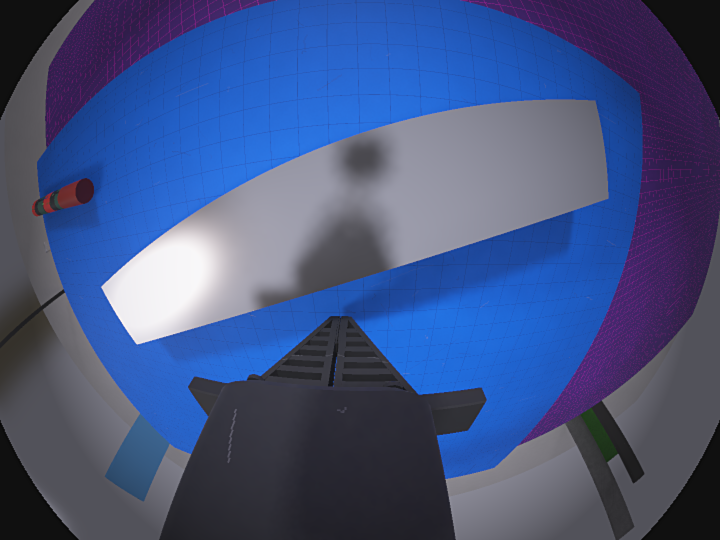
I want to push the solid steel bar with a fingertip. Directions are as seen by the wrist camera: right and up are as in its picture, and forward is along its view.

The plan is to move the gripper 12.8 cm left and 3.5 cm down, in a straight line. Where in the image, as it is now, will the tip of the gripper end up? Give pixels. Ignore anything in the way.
(149, 360)

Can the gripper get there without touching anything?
Yes.
